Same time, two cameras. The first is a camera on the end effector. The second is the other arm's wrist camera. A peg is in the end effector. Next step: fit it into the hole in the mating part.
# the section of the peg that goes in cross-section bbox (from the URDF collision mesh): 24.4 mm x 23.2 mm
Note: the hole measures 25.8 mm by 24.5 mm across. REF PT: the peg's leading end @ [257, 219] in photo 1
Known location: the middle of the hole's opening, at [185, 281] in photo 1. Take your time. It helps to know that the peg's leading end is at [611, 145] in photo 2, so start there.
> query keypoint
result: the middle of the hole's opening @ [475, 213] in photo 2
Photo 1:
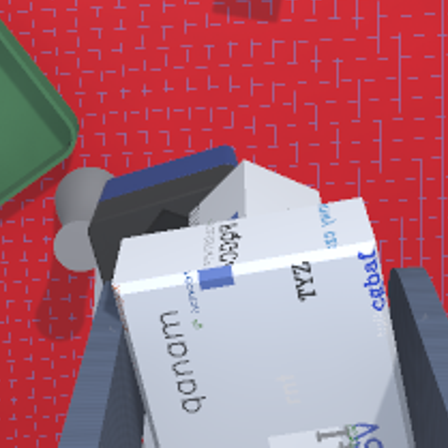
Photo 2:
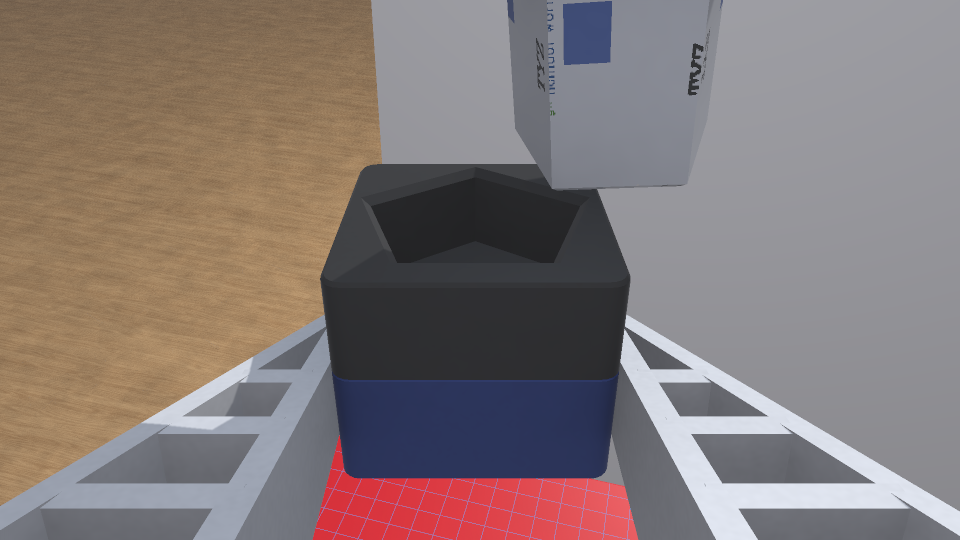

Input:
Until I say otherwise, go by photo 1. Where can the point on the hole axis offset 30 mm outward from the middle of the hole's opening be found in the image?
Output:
[181, 368]
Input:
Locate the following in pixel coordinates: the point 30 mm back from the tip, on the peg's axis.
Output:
[265, 332]
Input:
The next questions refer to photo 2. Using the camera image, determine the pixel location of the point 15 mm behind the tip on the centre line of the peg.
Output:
[616, 27]
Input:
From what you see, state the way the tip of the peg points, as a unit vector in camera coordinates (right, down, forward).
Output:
[0.09, 0.76, 0.64]
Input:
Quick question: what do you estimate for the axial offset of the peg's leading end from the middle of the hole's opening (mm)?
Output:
5.0 mm
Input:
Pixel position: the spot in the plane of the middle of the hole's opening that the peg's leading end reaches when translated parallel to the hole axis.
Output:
[608, 182]
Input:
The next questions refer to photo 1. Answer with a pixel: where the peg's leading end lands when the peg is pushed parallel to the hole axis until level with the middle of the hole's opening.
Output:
[255, 209]
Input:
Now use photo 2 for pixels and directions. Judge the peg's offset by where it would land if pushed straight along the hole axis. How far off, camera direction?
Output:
11.2 mm too far from the camera.
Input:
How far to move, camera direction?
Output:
11.2 mm toward the camera.
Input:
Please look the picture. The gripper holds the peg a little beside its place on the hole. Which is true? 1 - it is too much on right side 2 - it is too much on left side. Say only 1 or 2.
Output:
1
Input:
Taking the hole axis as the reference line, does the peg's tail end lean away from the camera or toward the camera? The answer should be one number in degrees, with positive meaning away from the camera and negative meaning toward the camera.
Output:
-11
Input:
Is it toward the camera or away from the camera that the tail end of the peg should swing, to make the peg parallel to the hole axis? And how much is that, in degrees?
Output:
away, 11°
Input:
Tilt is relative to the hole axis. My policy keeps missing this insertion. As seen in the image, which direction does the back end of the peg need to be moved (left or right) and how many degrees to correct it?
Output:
Right, 4 degrees
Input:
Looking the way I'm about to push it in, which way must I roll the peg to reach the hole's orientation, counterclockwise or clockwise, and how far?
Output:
Counterclockwise, 5°.
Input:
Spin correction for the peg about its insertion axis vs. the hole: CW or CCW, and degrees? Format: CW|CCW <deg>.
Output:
CCW 5
